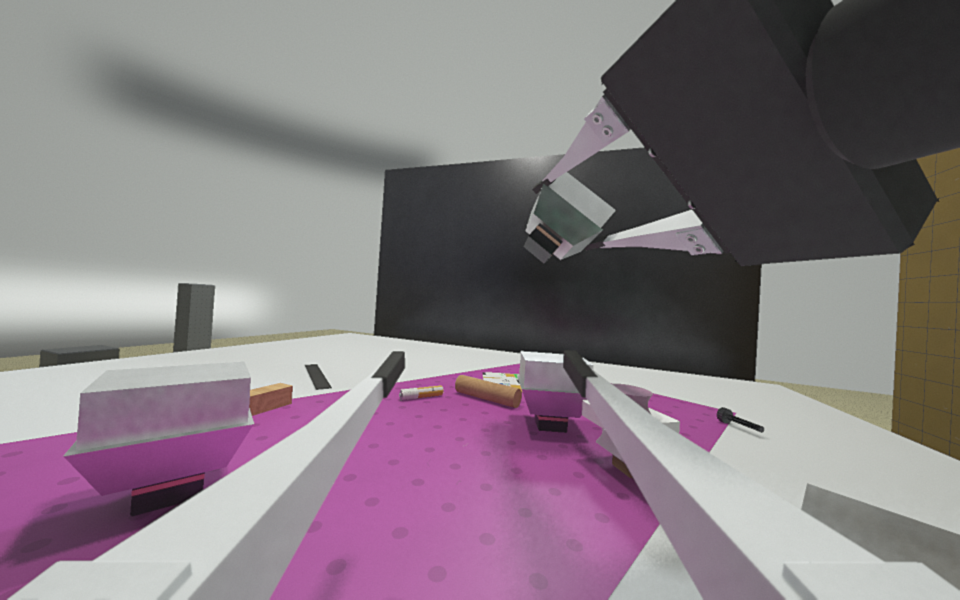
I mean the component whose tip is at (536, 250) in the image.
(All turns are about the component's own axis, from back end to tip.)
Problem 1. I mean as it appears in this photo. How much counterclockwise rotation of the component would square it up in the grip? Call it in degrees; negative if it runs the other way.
-18
